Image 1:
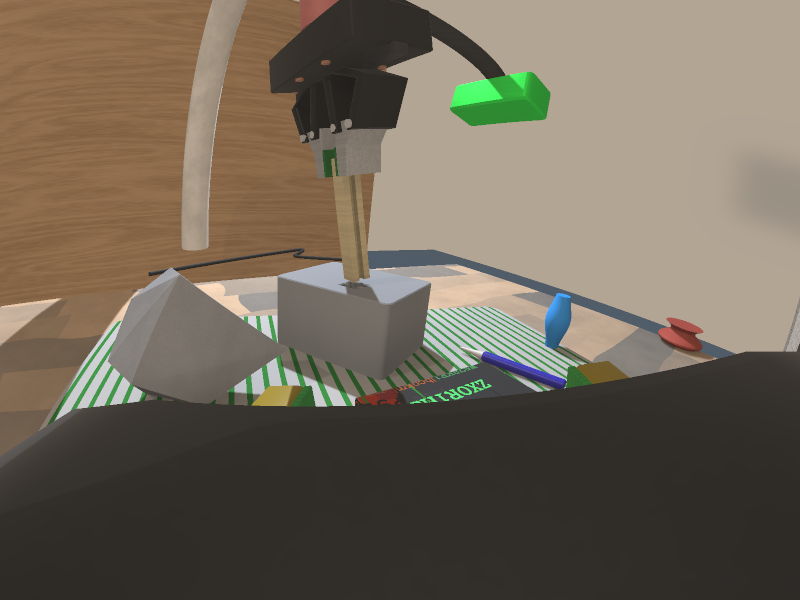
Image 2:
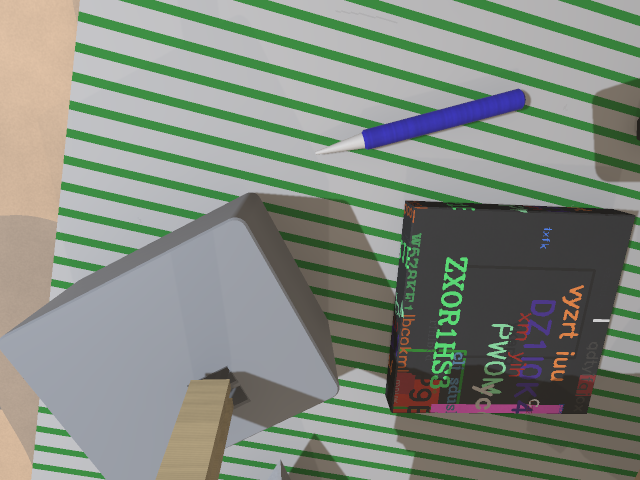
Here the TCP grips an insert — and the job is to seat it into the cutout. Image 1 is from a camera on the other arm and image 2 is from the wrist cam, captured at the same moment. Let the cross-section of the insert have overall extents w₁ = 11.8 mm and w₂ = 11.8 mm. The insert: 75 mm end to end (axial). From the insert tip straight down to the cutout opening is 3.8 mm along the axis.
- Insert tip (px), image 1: (357, 278)
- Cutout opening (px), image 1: (354, 284)
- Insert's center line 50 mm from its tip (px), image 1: (348, 198)
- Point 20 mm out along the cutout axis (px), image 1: (356, 253)
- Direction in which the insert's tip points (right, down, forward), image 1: [0.07, 0.93, 0.37]
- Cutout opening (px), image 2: (219, 393)
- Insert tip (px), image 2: (212, 394)
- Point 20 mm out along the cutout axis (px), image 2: (206, 437)
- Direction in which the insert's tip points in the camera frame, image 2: [-0.01, -0.44, 0.90]
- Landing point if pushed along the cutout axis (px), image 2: (214, 386)
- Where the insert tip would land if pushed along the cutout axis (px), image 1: (356, 284)
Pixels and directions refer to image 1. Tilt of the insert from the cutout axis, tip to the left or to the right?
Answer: Right
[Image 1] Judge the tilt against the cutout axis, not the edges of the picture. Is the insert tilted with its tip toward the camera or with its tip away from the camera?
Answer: It's tilted 4° with its tip away from the camera.
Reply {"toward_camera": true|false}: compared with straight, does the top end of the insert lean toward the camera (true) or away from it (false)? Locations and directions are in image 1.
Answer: {"toward_camera": true}
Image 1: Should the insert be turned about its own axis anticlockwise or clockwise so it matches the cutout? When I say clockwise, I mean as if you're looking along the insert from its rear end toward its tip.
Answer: Anticlockwise
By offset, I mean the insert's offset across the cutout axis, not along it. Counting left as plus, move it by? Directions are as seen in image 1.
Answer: 1.4 mm
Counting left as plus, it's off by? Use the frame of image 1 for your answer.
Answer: -1.4 mm
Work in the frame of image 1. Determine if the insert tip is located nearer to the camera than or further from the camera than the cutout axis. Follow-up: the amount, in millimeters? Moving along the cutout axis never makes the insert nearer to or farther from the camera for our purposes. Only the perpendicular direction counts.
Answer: Further, 2.4 mm
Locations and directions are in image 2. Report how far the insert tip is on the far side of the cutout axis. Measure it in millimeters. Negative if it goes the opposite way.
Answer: -2.0
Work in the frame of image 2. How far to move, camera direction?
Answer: 2.0 mm away from the camera.
